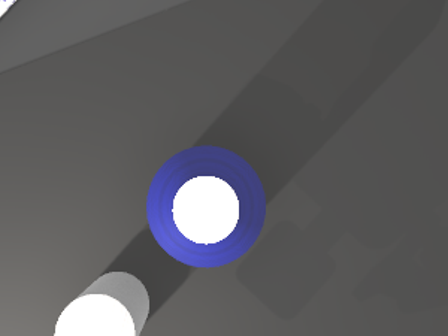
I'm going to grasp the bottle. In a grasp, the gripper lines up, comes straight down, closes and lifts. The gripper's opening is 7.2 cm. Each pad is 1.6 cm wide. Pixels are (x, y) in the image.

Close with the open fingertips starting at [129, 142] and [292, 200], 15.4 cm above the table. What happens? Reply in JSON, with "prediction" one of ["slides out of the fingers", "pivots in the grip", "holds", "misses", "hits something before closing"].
{"prediction": "misses"}
